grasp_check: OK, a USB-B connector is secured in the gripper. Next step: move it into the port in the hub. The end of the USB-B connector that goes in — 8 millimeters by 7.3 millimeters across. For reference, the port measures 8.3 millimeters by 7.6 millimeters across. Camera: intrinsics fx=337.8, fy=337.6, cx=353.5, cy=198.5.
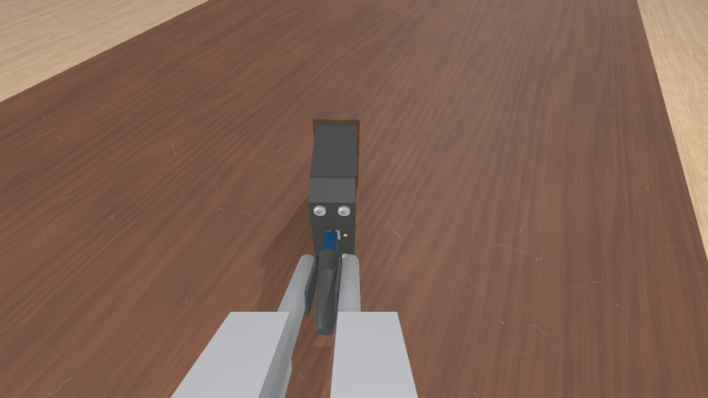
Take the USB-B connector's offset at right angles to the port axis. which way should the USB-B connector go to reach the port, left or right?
right
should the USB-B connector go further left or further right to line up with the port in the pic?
further right
